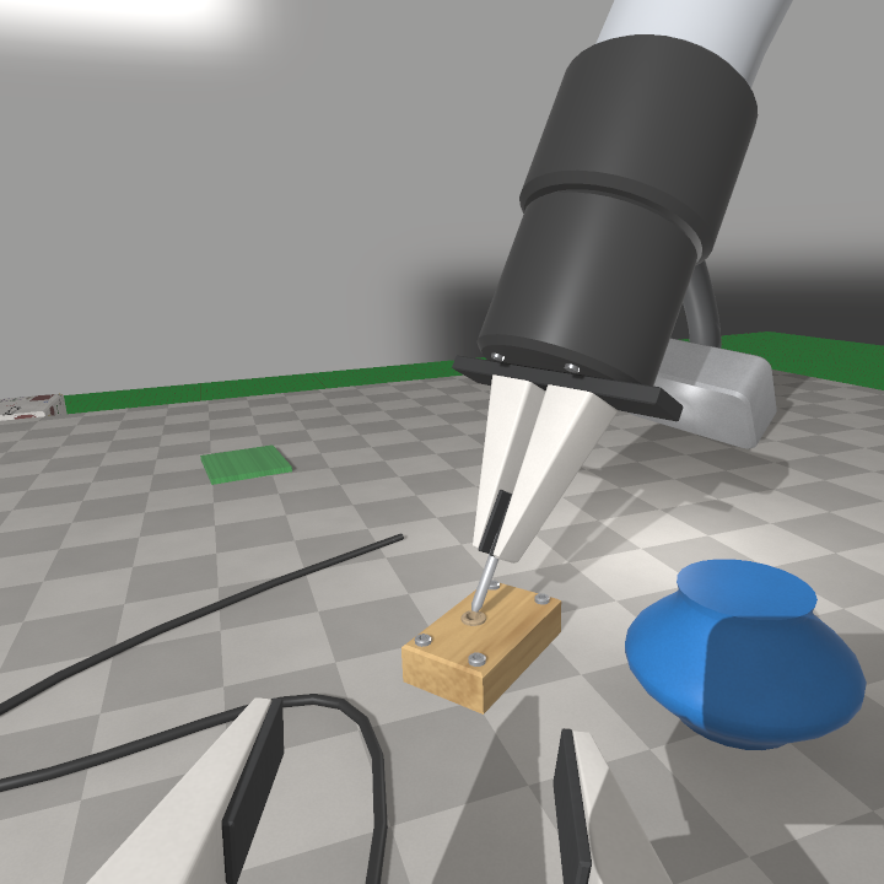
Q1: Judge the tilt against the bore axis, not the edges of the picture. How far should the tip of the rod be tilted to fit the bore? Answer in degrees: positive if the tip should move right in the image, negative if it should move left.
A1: +21°
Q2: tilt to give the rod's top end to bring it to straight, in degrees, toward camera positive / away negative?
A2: +21°
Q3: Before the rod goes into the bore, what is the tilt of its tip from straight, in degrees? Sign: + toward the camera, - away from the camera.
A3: +21°
